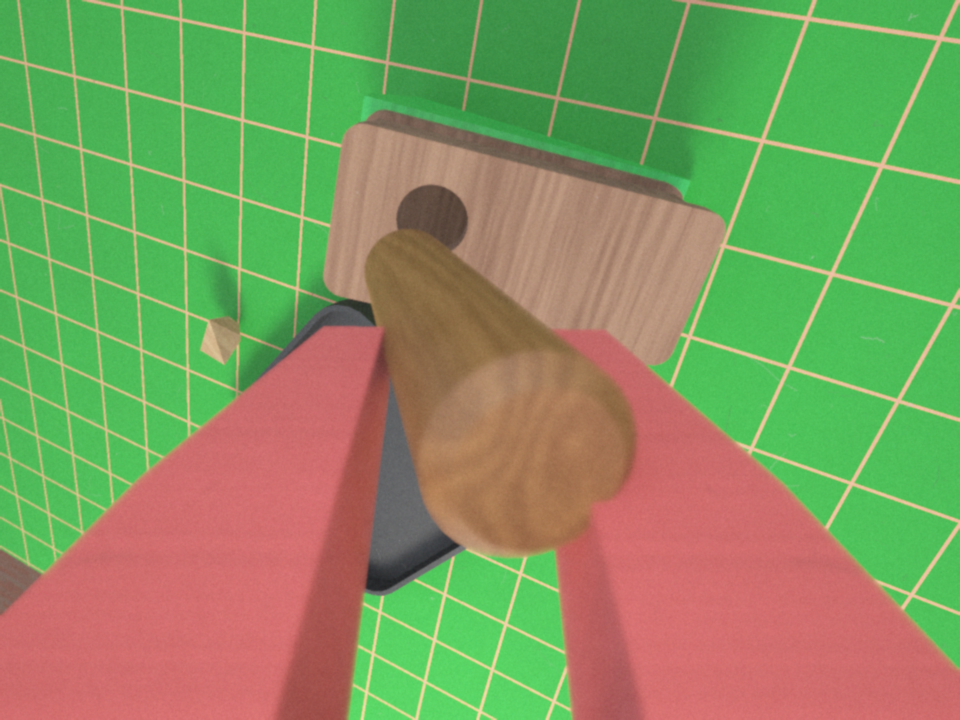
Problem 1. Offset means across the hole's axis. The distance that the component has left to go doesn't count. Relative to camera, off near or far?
Far

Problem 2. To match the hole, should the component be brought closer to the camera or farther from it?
Closer

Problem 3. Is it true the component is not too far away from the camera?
No

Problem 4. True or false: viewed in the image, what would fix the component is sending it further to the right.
True

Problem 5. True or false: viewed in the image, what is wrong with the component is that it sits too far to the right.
False

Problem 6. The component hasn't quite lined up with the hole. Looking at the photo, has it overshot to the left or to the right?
It has overshot to the left.

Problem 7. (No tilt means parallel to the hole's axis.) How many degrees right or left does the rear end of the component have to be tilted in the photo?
9° left.

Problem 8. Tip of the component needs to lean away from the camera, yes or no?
No
